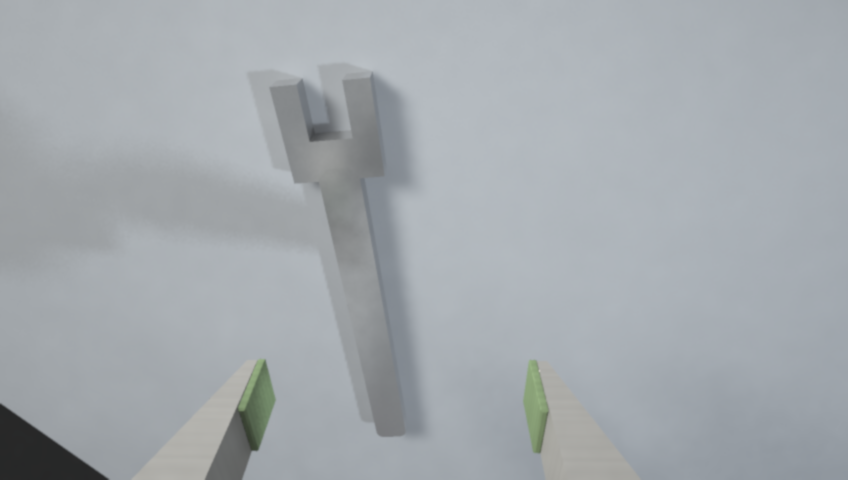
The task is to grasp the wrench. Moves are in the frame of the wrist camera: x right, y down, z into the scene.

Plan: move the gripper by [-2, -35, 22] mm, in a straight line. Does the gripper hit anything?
No
